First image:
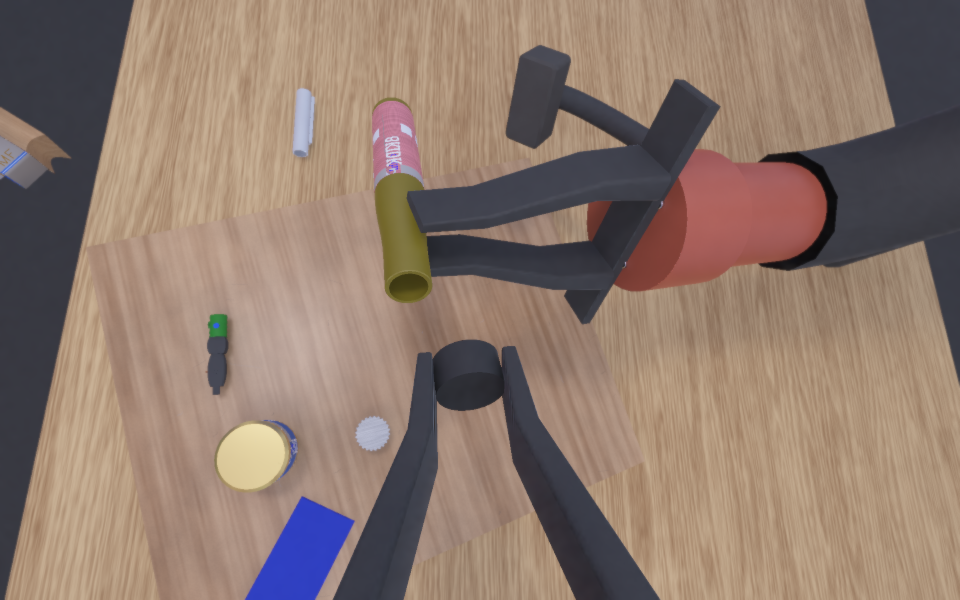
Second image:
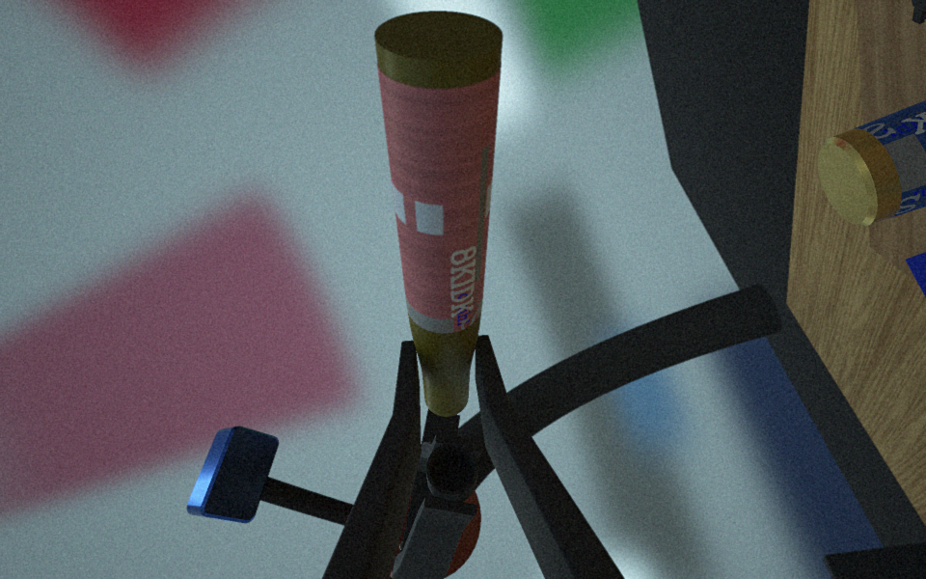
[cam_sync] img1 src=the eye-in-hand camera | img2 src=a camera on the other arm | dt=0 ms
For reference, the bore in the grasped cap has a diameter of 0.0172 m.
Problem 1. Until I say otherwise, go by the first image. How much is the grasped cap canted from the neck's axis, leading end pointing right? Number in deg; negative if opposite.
0

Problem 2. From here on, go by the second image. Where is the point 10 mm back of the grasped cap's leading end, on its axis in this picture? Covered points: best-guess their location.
(452, 476)

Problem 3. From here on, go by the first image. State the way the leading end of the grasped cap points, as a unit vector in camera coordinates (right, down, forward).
[-0.17, -0.73, 0.66]

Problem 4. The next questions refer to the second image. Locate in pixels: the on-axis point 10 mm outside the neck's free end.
(446, 409)

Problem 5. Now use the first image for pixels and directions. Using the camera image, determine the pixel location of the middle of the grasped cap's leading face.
(465, 359)

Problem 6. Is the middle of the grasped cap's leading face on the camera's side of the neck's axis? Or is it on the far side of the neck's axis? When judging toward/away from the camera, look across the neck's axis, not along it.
Far side

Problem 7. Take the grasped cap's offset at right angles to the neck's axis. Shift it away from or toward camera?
Toward

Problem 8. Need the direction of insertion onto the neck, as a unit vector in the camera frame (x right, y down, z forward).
[-0.17, -0.73, 0.66]

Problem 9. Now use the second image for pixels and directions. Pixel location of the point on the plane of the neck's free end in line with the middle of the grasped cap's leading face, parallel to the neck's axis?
(452, 436)

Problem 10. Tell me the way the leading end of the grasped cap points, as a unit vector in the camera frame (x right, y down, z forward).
[0.02, -0.65, -0.76]

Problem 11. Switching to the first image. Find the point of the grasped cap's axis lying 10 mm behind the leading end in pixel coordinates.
(470, 388)

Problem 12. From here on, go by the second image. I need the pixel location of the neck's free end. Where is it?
(446, 396)

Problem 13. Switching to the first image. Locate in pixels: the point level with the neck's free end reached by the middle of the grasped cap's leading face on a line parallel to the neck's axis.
(452, 291)

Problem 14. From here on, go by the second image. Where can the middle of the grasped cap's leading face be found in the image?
(452, 467)

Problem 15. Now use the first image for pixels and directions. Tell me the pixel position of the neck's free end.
(408, 287)

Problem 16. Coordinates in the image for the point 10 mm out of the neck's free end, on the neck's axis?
(411, 310)

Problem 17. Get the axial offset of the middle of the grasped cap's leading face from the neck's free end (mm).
28.3 mm

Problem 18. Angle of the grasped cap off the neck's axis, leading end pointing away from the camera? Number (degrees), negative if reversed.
0

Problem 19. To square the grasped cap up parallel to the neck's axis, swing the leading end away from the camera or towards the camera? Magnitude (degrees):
0°

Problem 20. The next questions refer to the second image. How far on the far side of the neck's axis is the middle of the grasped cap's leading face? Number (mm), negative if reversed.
-14.7

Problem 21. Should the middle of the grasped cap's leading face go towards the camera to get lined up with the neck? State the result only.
No
